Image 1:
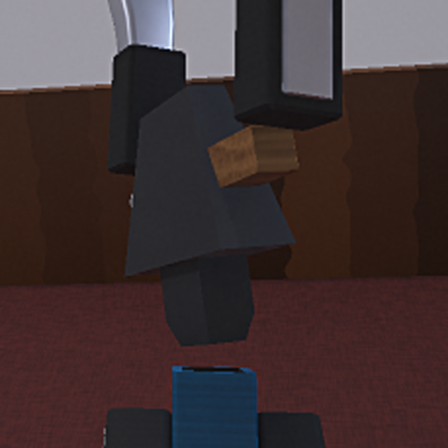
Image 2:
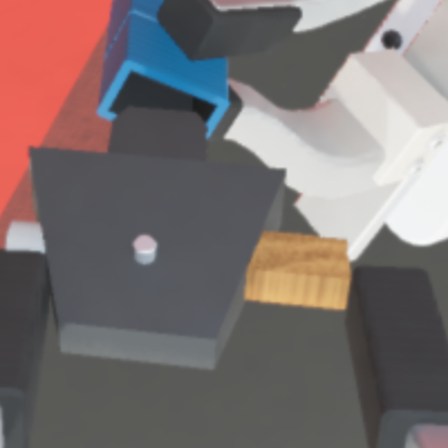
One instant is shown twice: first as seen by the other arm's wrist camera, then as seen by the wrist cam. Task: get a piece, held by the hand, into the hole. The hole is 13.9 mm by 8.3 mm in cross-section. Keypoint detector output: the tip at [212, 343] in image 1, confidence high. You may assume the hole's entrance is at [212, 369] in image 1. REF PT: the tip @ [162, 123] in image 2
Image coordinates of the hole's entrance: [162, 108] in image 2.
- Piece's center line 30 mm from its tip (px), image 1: [184, 137]
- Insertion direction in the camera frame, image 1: [-0.02, 0.97, -0.23]
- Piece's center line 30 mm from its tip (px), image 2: [140, 305]
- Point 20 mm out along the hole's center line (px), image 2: [158, 205]
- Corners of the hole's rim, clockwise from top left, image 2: [130, 69], [218, 105], [193, 145], [107, 111]
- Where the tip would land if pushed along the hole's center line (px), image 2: [162, 107]
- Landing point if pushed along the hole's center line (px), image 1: [212, 369]

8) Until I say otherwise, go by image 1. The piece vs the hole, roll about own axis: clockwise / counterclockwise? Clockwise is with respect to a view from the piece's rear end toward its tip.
Counterclockwise

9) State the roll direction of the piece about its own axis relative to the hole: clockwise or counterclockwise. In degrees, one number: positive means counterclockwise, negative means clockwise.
24
